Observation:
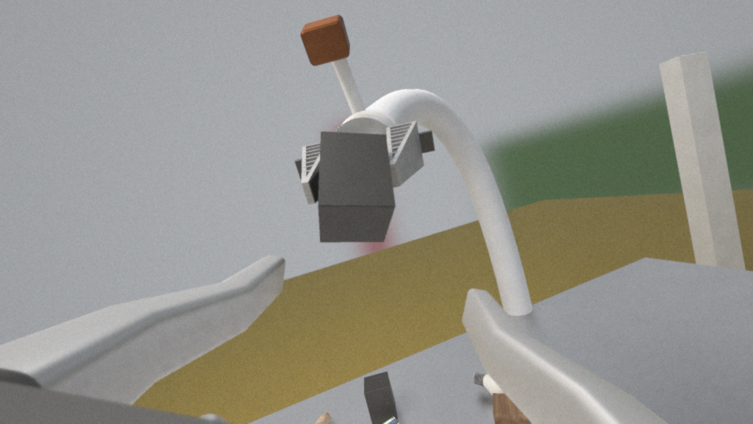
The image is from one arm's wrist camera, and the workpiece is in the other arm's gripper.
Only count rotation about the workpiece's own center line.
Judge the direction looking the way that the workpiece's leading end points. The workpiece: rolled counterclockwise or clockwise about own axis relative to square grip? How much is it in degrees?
Counterclockwise, 20°
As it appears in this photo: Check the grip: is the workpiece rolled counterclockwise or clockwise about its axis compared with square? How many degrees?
Clockwise, 20°
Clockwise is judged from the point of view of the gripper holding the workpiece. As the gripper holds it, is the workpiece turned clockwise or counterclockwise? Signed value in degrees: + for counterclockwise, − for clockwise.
20
